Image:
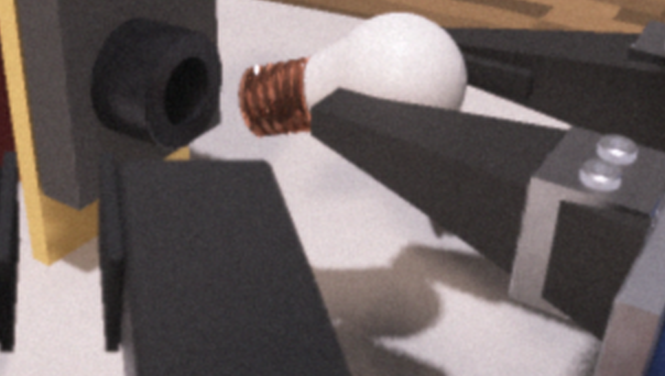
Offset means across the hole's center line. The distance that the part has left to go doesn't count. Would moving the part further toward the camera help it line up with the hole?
No
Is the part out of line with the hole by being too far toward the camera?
Yes
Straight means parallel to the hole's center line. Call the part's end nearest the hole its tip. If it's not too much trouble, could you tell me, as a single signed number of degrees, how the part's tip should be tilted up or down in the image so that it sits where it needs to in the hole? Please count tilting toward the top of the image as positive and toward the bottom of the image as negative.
+21°
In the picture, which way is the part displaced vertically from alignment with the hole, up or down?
Up
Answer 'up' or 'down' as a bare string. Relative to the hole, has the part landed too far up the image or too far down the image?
up
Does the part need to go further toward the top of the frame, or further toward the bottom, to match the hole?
Further toward the bottom
